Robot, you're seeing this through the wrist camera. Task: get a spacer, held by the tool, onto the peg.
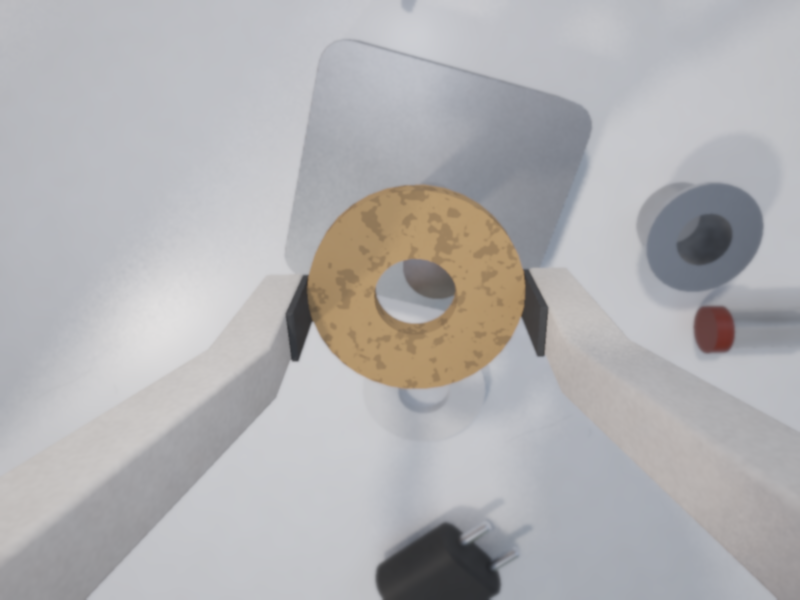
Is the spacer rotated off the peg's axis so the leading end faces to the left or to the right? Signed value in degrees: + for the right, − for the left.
0
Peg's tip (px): (438, 266)
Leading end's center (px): (415, 287)
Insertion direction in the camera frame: [0.02, -0.42, 0.91]
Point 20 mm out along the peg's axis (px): (443, 307)
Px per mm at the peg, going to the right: 4.8
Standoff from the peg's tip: 10.2 mm
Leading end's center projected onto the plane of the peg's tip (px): (415, 268)
